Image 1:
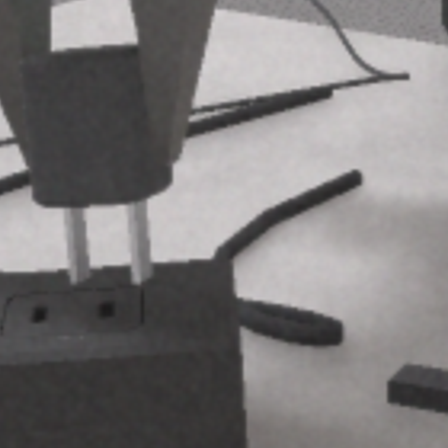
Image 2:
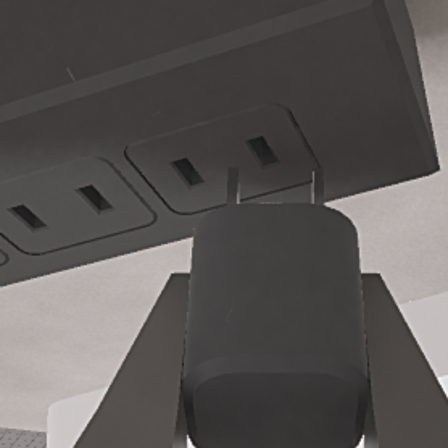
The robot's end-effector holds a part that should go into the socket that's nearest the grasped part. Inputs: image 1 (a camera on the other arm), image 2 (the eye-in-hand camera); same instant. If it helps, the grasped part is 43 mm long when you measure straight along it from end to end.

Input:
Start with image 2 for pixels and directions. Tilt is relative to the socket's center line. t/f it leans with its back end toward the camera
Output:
true
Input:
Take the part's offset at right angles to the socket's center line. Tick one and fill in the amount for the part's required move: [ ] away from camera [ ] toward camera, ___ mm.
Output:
Away from camera, 2 mm
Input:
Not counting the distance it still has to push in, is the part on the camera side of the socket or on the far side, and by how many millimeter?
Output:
On the camera side, 2 mm.
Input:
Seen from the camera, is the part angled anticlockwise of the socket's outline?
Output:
No
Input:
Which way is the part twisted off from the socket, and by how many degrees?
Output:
Clockwise, 20°
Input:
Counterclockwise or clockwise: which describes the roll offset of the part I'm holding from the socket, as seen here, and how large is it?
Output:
Clockwise, 20°.
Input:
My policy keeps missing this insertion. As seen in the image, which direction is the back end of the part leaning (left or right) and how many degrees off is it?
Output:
Left, 4 degrees
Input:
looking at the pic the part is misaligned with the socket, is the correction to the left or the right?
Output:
to the left
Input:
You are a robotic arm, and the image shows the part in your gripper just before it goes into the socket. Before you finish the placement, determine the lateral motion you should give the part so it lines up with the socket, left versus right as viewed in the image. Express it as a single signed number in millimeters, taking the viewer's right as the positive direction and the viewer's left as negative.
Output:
-8 mm
